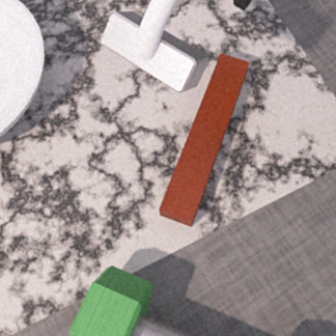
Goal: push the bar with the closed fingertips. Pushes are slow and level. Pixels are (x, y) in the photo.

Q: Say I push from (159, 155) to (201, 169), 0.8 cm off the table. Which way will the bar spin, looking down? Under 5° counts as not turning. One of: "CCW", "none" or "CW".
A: CCW
